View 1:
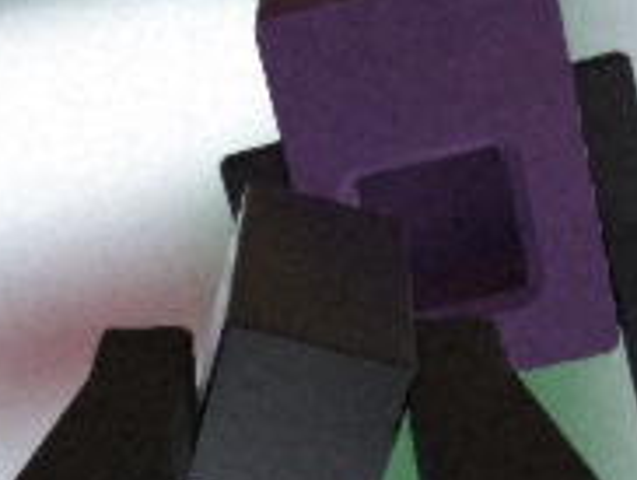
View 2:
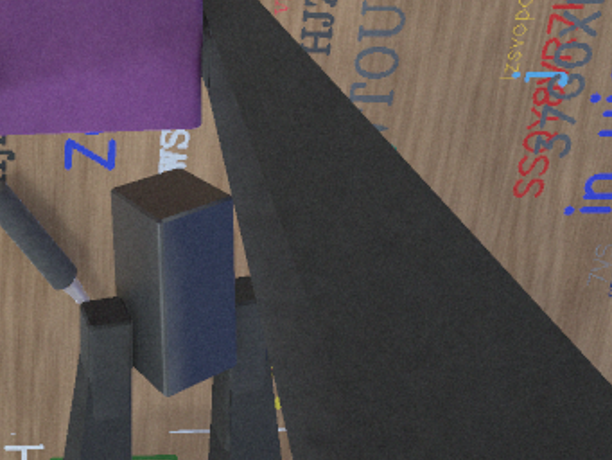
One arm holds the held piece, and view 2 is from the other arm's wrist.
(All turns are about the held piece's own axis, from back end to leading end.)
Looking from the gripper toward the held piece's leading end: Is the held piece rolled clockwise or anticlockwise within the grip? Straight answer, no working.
clockwise

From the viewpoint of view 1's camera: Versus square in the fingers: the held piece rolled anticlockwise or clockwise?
clockwise

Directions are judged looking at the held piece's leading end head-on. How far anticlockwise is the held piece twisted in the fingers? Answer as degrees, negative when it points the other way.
16
